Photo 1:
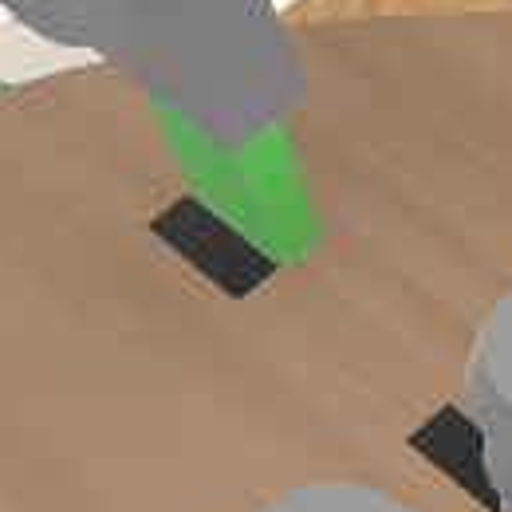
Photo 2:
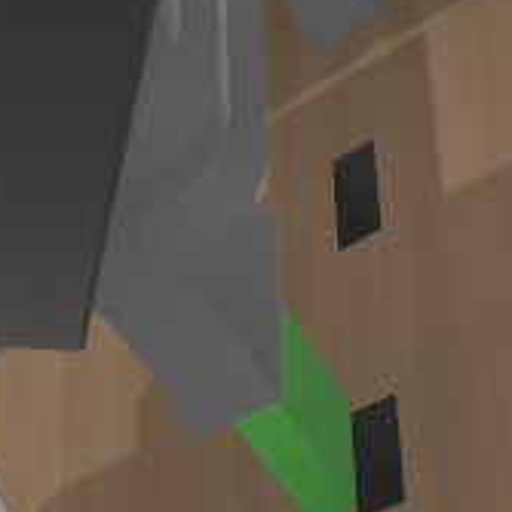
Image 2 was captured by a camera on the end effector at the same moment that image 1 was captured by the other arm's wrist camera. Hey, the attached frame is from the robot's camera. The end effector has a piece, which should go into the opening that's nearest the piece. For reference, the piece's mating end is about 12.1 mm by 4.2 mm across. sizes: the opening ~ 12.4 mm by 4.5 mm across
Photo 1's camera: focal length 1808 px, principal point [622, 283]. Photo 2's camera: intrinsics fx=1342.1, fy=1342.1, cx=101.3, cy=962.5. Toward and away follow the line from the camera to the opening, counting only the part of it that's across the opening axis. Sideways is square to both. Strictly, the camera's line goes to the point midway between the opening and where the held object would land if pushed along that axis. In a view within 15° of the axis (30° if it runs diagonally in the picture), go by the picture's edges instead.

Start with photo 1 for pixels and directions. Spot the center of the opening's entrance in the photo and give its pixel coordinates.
[211, 246]

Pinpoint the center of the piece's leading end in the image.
[255, 218]

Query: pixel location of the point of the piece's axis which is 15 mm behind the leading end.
[206, 97]

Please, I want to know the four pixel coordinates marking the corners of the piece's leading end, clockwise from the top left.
[195, 199], [231, 171], [317, 238], [280, 268]

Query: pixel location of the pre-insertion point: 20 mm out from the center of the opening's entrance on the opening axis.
[138, 80]

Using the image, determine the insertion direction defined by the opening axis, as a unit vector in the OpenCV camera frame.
[0.09, 0.60, 0.80]

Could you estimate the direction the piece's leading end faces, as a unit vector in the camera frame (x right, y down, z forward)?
[0.09, 0.59, 0.80]

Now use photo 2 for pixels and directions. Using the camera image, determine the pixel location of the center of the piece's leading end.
[333, 466]

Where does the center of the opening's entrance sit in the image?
[376, 456]

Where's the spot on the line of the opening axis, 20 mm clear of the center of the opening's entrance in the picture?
[274, 307]

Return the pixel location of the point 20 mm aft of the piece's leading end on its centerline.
[228, 320]

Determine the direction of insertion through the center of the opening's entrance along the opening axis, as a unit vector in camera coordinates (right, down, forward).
[0.57, 0.30, 0.77]

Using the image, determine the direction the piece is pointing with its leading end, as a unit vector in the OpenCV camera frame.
[0.56, 0.31, 0.77]

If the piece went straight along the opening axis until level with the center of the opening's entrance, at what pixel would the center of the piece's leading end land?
[334, 467]

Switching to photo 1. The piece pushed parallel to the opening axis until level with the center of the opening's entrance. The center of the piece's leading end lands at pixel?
[256, 220]

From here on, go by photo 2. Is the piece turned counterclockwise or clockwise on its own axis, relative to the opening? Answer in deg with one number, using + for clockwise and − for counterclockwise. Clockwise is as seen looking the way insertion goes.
0.0

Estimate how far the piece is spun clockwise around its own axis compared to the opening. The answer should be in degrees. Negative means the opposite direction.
0.0

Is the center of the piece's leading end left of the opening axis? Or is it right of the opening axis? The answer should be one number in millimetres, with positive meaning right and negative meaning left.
-3.6

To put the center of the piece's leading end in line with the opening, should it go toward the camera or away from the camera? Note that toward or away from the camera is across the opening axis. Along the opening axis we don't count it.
toward

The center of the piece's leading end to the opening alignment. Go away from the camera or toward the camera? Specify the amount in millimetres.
2.3 mm toward

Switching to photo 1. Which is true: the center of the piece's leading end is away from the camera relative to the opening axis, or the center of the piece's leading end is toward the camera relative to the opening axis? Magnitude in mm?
0.9 mm away

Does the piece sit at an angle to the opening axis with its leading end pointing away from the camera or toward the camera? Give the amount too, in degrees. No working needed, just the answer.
0.4° away
